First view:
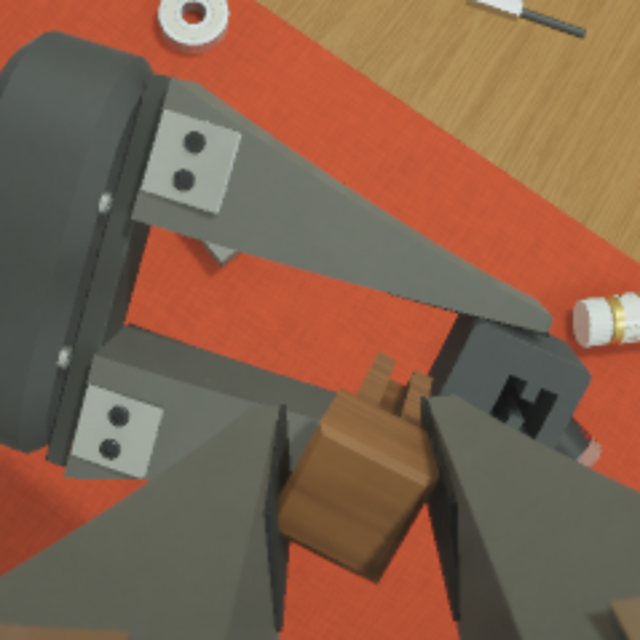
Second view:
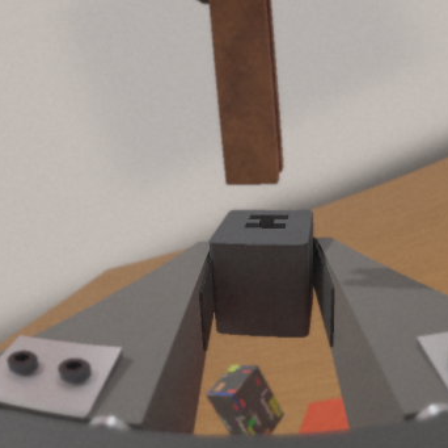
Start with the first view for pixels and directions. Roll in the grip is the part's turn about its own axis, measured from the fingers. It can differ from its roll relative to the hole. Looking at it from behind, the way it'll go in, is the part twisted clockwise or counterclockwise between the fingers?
clockwise

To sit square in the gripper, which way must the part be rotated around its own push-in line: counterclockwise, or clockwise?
It must be rotated counterclockwise, by 30 degrees.

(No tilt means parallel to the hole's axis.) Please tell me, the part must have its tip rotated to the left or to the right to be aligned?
To the left.

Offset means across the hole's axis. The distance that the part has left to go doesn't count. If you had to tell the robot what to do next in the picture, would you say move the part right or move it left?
I'd say move it right.

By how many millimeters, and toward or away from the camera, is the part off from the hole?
16.6 mm toward the camera.

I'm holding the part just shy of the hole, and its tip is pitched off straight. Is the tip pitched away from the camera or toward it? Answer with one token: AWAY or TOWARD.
AWAY

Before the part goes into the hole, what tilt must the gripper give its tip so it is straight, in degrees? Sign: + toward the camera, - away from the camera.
+4°

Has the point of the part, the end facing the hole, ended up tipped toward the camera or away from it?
Away from it
